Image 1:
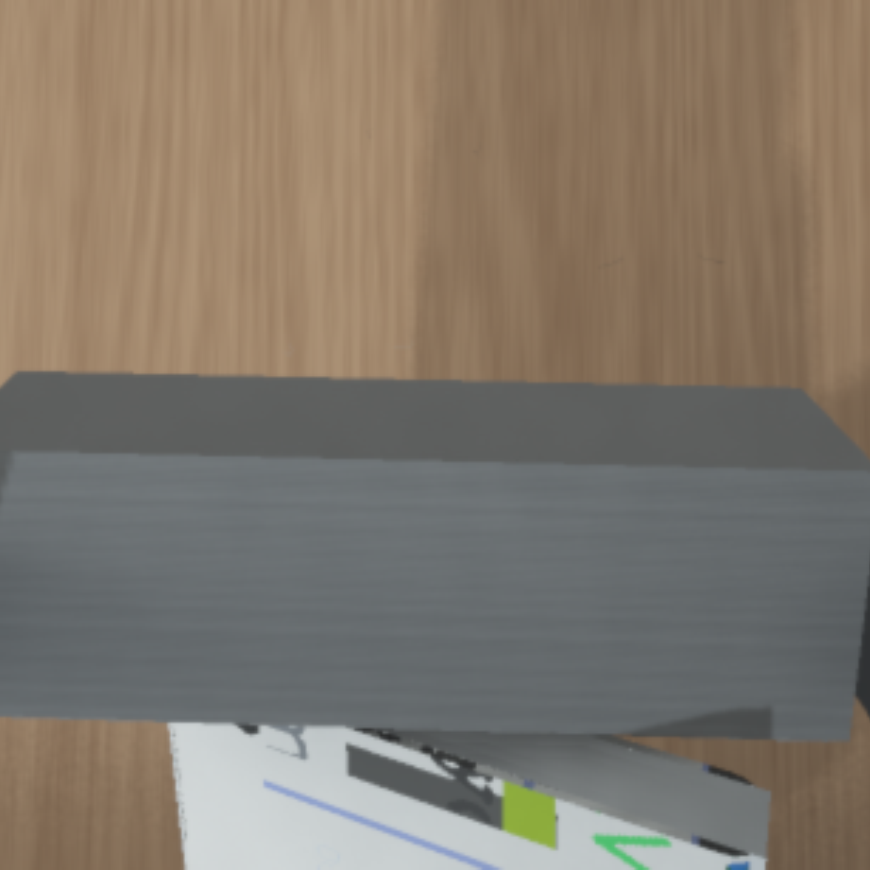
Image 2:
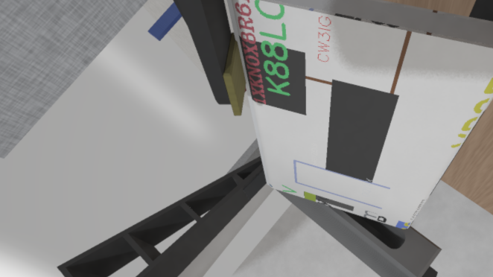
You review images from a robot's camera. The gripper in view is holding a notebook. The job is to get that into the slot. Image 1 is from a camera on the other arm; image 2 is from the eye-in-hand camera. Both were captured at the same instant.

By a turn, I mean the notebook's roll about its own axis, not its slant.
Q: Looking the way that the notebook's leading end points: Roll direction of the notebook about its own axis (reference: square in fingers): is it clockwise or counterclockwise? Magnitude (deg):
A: Clockwise, 19.8°
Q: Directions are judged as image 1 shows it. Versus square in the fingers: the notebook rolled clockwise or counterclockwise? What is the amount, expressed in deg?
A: Counterclockwise, 19.8°
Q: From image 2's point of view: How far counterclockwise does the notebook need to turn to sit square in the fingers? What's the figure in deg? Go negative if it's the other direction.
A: +19.8
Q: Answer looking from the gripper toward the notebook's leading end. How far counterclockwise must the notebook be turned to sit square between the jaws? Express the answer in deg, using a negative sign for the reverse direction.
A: +19.8
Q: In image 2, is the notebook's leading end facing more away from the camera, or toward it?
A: Away
